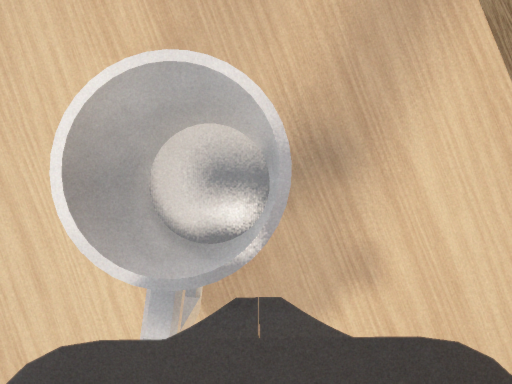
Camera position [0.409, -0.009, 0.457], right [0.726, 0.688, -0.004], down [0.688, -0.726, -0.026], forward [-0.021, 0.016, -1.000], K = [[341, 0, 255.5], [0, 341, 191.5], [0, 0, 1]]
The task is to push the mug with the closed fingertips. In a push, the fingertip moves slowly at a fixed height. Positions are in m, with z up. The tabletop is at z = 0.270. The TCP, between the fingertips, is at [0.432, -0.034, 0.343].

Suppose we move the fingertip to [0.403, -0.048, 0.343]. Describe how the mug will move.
It slides, and turns clockwise by about 15° (seen from above).

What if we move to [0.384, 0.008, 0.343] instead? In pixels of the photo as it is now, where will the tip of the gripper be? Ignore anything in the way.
[237, 112]

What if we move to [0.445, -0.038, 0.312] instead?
[273, 309]

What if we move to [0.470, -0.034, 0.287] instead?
[314, 323]

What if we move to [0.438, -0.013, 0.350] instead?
[318, 273]

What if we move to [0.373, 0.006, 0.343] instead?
[211, 95]

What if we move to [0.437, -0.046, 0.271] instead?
[249, 286]

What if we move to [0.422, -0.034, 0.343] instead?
[235, 281]
